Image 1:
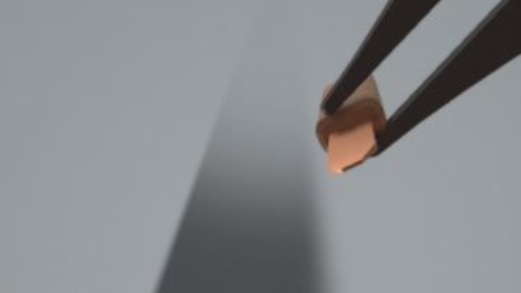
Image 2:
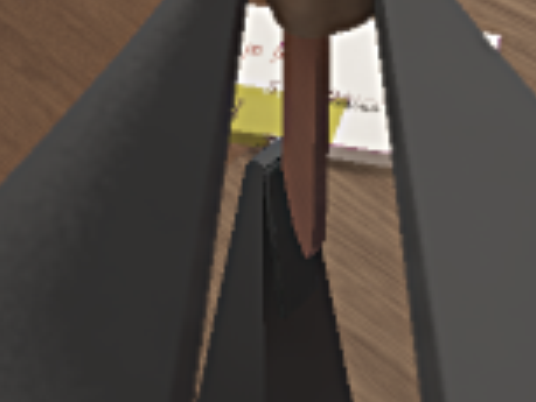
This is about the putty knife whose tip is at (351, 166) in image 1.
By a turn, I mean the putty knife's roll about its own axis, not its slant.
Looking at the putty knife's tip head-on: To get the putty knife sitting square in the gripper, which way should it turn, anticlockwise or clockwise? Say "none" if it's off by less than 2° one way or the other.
anticlockwise
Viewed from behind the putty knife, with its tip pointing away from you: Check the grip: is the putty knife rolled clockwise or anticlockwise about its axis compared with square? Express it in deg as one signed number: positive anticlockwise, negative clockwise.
19
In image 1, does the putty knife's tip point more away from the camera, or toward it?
toward
